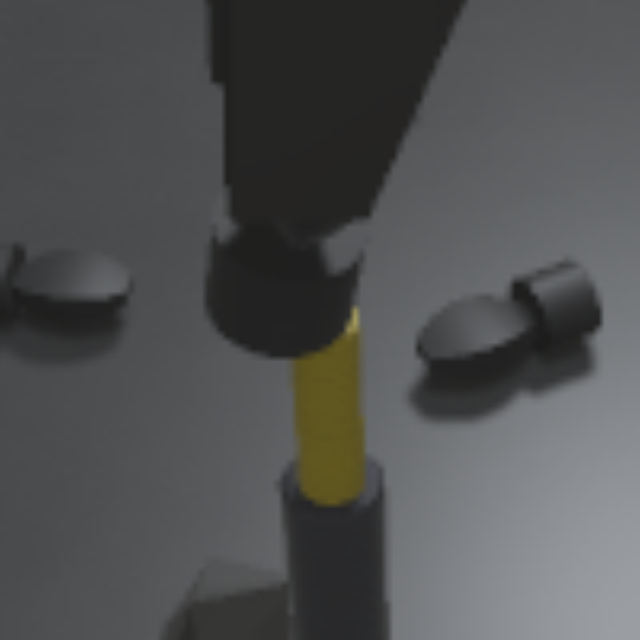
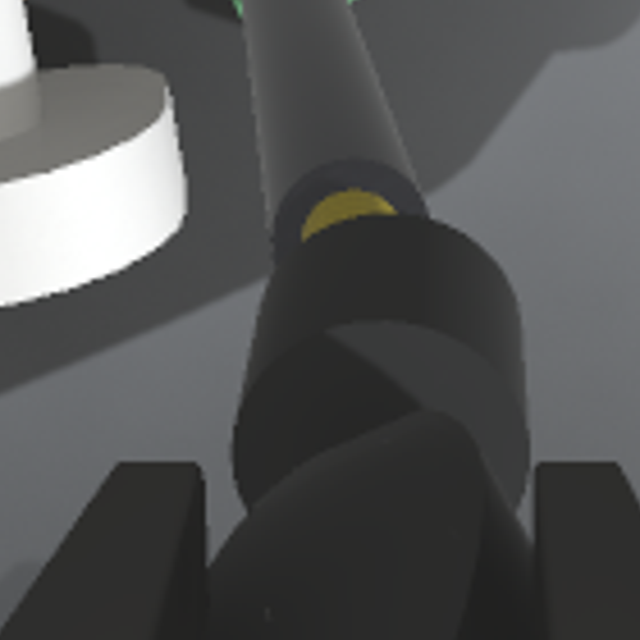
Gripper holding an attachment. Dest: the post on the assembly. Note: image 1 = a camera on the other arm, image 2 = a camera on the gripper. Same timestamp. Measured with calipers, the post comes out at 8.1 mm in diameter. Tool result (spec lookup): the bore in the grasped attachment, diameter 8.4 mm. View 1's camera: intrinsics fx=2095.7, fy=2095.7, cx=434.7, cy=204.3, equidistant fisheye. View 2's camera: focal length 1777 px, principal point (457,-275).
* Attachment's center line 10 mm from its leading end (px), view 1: (287,242)

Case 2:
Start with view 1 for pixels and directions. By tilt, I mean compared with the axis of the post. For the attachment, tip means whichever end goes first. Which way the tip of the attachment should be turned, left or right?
It should be turned to the right.
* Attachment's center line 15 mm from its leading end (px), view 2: (379,479)

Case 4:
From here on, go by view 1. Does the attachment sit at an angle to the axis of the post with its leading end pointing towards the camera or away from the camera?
Away

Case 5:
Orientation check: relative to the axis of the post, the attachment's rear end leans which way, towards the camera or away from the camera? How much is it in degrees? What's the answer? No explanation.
Towards, 7.9°
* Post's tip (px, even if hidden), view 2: (388,386)
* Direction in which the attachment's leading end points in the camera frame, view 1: [-0.15, 0.69, 0.71]
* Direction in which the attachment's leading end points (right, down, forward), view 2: [0.00, -0.21, 0.98]

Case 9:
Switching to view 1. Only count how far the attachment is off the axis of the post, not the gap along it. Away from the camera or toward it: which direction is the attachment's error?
Toward the camera.

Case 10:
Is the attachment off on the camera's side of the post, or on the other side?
the camera's side
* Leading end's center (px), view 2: (389,332)
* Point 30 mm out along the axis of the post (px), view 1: (313,104)
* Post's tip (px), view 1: (323,318)

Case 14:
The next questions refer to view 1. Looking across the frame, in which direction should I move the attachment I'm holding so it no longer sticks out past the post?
To the right.
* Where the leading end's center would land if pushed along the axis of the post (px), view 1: (279,324)
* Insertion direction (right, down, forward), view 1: [0.00, 0.78, 0.63]
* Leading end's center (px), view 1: (278,302)
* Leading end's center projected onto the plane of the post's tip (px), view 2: (383,311)

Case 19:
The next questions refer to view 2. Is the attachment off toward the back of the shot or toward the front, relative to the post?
Toward the front

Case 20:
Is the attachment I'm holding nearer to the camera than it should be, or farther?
It's nearer than it should be.
